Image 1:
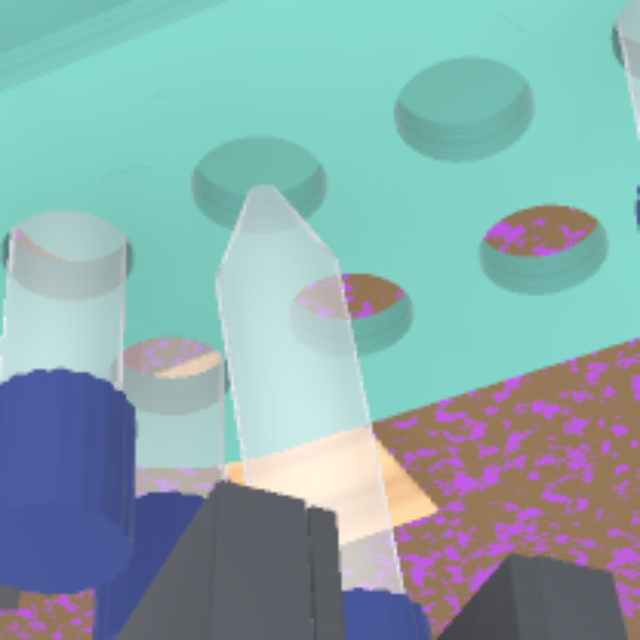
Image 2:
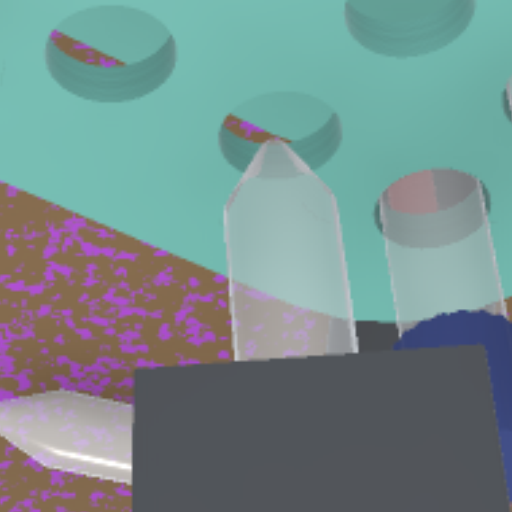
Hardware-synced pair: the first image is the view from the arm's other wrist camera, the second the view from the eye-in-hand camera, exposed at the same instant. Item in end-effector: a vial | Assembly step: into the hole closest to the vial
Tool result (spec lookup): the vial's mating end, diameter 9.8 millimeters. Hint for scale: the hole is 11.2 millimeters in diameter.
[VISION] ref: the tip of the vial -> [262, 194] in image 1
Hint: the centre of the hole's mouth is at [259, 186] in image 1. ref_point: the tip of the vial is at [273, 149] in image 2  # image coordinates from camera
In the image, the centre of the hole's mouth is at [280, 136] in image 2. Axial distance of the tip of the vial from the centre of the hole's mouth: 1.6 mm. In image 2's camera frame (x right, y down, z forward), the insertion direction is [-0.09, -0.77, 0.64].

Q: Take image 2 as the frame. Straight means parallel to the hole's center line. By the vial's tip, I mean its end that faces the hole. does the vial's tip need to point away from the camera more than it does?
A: no
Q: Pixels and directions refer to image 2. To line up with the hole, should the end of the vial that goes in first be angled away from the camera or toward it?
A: toward
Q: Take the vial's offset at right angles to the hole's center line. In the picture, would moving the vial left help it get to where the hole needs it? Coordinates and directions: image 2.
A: No
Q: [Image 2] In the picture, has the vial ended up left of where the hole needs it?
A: Yes
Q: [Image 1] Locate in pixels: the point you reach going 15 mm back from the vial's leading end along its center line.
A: [288, 339]
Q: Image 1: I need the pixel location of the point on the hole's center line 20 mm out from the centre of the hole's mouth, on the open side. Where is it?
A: [263, 375]
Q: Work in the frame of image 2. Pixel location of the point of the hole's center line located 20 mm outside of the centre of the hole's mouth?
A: [299, 308]
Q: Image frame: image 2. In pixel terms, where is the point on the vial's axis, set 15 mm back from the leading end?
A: [286, 262]
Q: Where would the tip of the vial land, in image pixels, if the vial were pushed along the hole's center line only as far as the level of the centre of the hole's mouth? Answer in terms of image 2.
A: [272, 137]
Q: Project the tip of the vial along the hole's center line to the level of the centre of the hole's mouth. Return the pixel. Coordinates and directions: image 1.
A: [262, 180]
